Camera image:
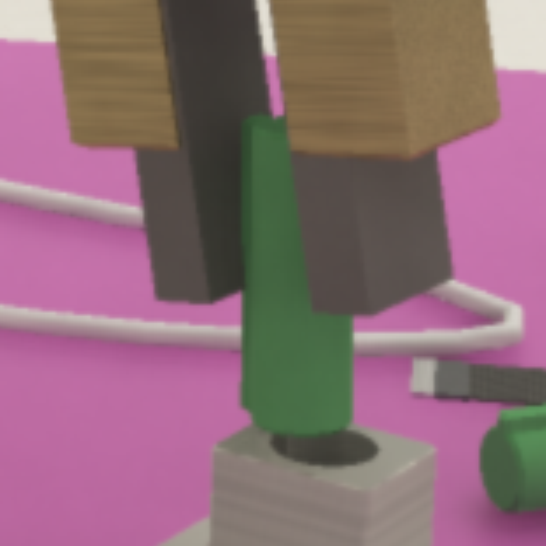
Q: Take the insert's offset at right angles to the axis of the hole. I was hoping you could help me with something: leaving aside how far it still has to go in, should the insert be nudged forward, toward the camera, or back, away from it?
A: forward
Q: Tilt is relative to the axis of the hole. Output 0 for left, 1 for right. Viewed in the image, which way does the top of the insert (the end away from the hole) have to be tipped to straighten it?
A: 1
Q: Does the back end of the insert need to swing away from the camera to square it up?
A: No
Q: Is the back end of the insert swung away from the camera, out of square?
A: Yes
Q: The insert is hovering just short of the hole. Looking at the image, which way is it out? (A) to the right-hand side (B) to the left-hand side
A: B
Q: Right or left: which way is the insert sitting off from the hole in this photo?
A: left
